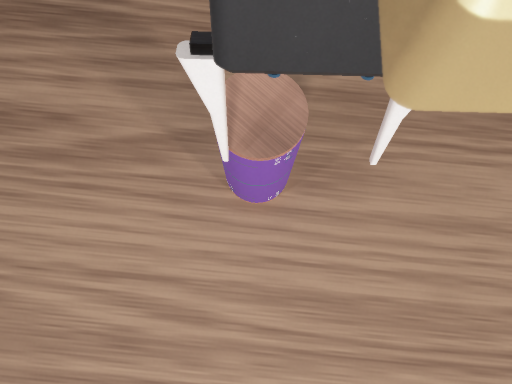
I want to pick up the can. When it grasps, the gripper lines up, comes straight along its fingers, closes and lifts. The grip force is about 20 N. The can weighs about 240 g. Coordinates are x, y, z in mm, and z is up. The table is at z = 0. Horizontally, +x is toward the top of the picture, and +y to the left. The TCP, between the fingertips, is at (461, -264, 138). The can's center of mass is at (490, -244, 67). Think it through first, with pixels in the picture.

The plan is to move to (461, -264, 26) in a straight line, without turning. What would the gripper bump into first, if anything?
Path of the gripper's tip: (299, 160) to (283, 200)
Height above the table: 138 mm to 26 mm
After 13 mm, a finger hits the can at (228, 146).
Answer: The can
